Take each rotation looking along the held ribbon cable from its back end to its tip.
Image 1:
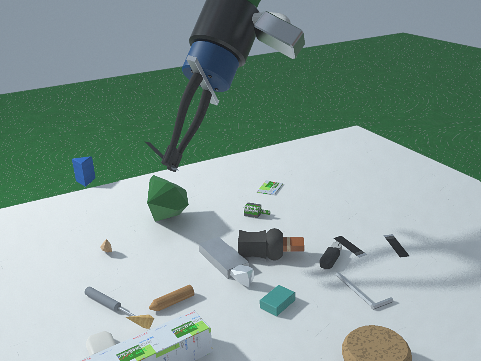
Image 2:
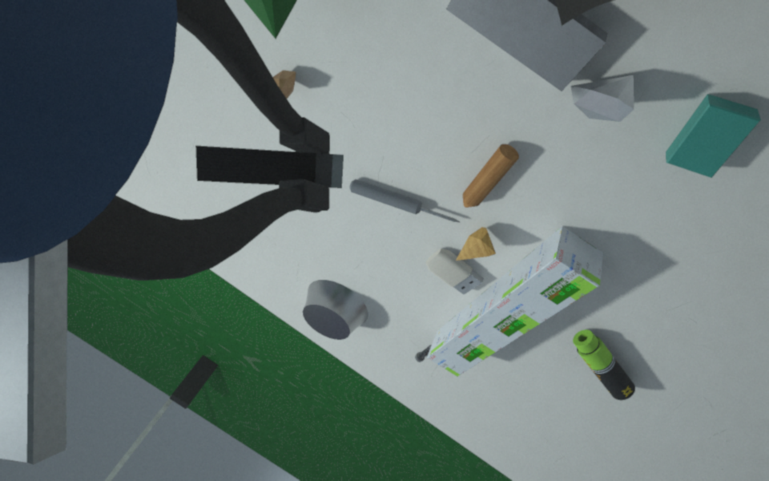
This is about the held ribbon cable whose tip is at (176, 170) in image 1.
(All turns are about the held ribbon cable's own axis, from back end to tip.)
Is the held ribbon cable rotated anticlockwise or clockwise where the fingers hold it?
Clockwise

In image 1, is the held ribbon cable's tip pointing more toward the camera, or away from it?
Toward
